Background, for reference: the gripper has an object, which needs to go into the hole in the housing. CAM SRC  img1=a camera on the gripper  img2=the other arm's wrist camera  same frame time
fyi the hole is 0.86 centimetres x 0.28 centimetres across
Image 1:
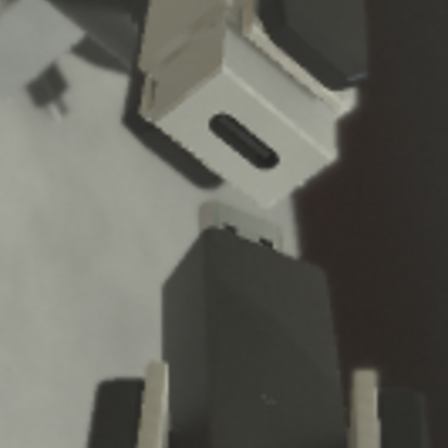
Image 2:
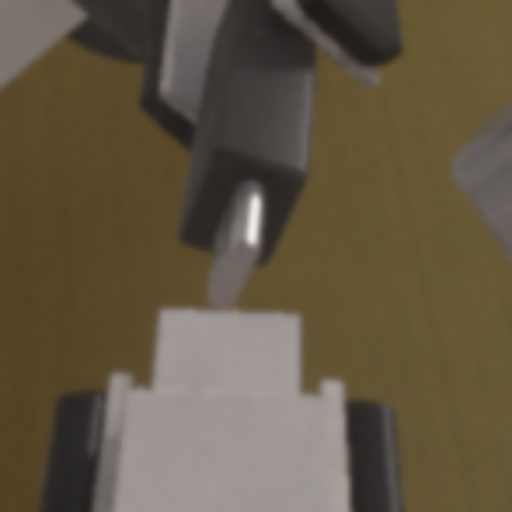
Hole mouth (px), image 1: [243, 142]
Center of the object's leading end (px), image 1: [239, 219]
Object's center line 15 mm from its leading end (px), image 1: [248, 350]
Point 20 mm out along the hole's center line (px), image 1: [234, 297]
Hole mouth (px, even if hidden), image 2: [227, 385]
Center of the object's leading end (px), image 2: [232, 277]
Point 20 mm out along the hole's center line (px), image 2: [235, 197]
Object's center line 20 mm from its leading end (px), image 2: [253, 107]
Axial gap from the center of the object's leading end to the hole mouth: 11 mm
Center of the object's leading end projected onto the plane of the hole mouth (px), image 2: [228, 386]
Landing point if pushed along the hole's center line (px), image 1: [244, 141]

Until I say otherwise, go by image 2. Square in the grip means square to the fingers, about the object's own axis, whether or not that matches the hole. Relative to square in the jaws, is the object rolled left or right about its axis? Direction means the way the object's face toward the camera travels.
Left

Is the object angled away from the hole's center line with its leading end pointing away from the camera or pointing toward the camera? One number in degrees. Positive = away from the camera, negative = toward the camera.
4

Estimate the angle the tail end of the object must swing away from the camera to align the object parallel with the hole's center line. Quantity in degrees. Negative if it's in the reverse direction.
4

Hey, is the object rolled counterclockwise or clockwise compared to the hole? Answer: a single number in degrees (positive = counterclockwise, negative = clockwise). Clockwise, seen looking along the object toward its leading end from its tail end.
15

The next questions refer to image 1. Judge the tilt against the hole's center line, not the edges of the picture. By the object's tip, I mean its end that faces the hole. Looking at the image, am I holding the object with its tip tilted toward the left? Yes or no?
Yes

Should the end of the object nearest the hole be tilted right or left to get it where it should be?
right
